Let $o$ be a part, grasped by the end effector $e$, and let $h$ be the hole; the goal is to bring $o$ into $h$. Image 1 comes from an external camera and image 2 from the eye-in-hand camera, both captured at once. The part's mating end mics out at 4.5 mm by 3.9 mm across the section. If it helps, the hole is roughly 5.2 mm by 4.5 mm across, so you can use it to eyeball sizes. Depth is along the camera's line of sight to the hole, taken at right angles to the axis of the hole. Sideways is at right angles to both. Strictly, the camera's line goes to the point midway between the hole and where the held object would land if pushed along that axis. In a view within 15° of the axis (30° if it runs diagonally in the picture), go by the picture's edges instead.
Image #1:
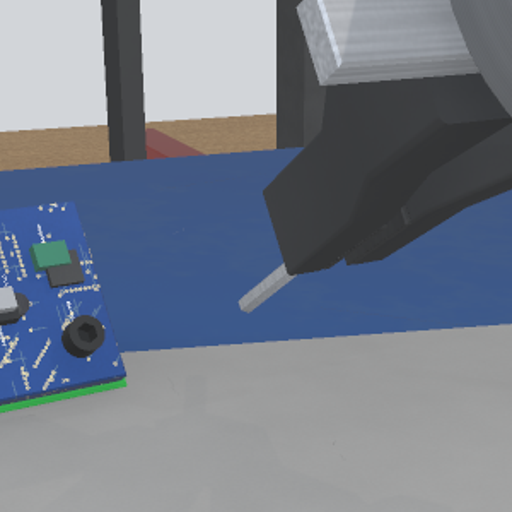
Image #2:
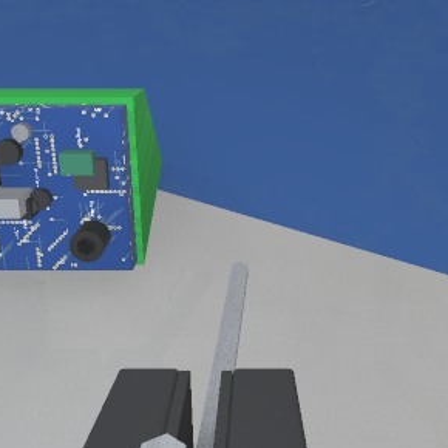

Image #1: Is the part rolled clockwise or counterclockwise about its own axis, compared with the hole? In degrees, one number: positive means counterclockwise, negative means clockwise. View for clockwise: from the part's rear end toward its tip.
0

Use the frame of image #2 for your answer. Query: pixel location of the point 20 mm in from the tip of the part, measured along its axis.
(231, 320)

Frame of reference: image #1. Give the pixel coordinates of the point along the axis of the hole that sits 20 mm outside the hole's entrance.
(114, 307)

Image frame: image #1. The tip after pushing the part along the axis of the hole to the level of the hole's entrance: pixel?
(234, 313)

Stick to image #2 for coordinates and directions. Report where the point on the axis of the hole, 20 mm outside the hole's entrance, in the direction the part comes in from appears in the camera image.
(54, 291)

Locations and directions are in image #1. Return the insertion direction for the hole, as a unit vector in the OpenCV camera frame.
[-0.47, 0.19, 0.86]

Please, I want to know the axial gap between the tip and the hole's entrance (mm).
7

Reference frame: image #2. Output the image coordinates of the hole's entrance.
(86, 246)

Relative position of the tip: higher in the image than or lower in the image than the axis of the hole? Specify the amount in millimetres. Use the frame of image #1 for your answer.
11 mm higher

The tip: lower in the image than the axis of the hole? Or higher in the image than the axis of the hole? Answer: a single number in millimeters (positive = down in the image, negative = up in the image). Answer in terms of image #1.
-11

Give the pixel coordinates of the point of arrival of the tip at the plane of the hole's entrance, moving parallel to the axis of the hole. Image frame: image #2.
(241, 253)

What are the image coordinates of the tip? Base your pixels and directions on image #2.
(240, 268)

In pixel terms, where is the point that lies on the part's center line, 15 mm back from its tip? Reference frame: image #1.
(269, 285)

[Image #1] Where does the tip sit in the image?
(246, 304)

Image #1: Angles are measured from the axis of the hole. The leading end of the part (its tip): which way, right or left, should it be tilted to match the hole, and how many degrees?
Left, 2°

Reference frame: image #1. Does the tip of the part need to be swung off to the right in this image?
No.

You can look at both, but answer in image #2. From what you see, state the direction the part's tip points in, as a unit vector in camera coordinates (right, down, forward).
[0.04, -0.24, 0.97]

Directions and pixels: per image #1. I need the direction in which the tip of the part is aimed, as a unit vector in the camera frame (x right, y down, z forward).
[-0.43, 0.18, 0.88]

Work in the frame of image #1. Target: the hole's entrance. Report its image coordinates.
(87, 332)

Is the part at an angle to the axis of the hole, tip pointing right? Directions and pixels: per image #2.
Yes

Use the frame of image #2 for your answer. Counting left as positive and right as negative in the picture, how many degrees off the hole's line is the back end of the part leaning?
2°
